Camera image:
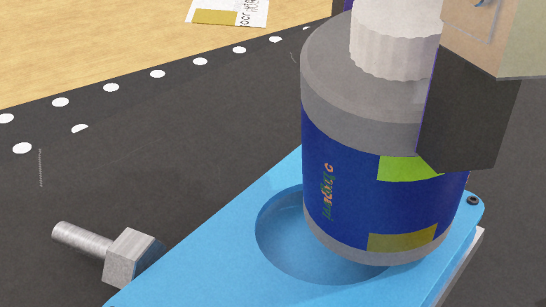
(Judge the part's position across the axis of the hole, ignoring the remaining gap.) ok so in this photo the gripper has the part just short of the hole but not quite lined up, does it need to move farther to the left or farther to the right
farther to the left

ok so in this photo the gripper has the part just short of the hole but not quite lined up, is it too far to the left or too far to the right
too far to the right

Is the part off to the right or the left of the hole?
It's off to the right.

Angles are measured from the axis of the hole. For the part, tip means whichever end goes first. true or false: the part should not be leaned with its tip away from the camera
true

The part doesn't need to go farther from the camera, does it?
No, it doesn't.

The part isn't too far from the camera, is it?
Yes, it is.

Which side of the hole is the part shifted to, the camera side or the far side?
The far side, 7 mm.
